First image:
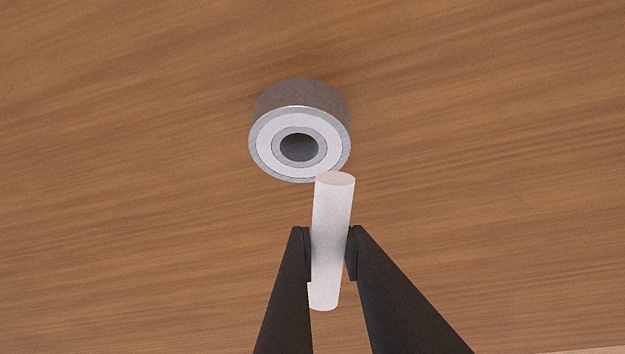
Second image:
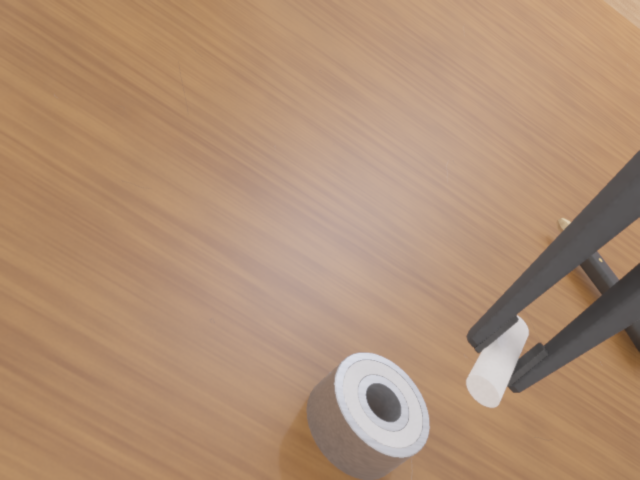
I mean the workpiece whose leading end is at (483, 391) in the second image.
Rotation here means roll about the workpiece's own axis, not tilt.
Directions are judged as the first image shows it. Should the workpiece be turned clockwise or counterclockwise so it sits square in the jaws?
Counterclockwise
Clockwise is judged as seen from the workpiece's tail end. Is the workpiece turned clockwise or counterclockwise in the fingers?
Clockwise
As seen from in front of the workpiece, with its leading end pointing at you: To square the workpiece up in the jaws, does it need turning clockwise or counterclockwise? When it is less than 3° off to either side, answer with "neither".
Clockwise
